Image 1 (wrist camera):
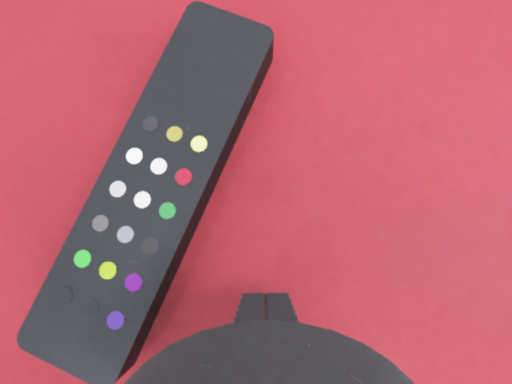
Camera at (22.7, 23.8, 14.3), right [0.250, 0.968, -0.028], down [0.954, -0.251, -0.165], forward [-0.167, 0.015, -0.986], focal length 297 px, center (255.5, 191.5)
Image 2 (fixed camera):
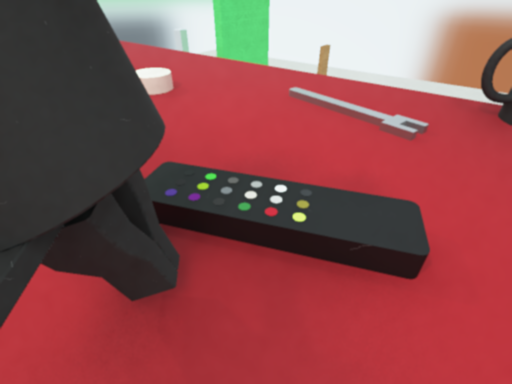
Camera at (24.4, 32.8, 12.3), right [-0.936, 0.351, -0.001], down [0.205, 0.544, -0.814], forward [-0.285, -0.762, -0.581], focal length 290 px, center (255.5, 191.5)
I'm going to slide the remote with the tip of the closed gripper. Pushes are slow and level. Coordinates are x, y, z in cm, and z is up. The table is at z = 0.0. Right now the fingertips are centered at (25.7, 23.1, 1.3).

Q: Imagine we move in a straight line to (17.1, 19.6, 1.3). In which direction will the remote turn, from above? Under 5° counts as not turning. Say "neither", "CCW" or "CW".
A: neither

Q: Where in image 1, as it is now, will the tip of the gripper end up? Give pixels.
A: (143, 145)
